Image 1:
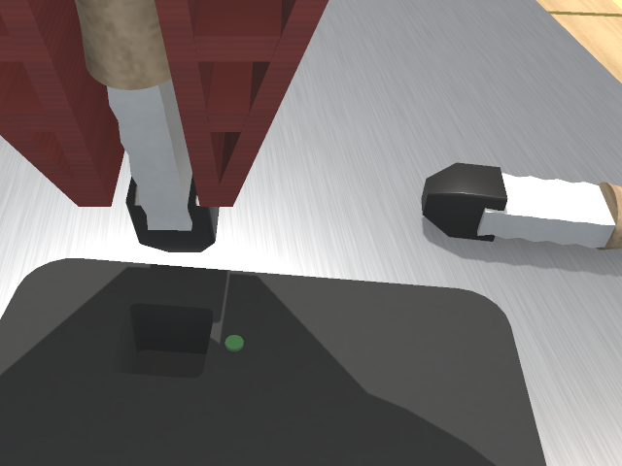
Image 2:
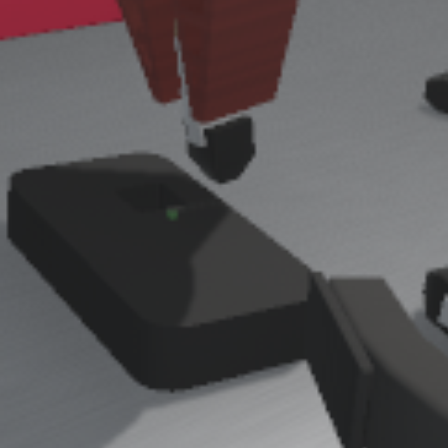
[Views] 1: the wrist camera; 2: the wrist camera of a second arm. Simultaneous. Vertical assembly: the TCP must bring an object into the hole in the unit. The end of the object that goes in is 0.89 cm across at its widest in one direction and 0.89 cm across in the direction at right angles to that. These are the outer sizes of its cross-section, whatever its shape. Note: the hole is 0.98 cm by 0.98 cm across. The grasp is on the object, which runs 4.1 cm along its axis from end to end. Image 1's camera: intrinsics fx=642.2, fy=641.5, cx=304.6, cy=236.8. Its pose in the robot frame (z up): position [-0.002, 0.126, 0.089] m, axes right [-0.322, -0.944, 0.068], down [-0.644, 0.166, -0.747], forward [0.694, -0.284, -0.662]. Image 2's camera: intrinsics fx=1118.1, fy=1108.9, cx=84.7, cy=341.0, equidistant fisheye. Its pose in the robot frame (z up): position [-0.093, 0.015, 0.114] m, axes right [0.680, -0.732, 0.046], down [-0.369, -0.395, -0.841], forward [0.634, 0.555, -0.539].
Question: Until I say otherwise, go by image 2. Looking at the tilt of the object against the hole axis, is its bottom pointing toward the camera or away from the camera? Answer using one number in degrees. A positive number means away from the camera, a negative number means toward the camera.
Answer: 3.0
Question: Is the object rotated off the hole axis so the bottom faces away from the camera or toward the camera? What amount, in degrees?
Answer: Away, 3.0°
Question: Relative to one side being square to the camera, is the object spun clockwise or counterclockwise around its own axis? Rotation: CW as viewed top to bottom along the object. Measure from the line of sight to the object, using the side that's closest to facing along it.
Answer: Counterclockwise
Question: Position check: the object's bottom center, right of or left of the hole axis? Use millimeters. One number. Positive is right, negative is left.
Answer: 12.4
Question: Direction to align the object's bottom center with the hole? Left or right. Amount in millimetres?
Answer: Left, 12.4 mm
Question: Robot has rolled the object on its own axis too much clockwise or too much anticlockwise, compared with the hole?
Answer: anticlockwise
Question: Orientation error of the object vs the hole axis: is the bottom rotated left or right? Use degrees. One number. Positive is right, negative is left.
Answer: 10.8
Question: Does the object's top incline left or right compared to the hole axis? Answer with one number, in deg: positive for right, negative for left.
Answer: -10.8
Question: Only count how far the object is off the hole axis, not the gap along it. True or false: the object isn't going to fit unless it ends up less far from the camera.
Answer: True
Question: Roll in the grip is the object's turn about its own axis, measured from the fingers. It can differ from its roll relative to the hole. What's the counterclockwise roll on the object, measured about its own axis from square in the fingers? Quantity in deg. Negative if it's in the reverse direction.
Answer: -0.2
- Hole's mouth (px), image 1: (164, 338)
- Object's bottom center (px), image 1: (186, 238)
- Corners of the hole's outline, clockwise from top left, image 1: (130, 302), (215, 309), (201, 379), (107, 371)
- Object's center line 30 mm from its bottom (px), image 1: (137, 31)
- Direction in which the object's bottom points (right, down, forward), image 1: [0.00, 0.62, 0.79]
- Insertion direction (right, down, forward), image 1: [-0.07, 0.75, 0.66]
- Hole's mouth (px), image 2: (150, 197)
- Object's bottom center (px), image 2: (223, 177)
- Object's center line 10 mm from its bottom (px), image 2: (218, 126)
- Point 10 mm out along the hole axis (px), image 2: (154, 143)
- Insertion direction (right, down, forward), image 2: [-0.05, 0.84, 0.54]
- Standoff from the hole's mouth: 1.5 mm
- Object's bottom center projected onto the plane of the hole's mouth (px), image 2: (222, 185)
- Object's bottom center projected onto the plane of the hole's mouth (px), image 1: (187, 247)
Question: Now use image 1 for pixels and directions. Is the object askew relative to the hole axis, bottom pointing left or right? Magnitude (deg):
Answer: Right, 5.9°
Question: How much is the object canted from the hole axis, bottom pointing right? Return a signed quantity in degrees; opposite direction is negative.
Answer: 5.9
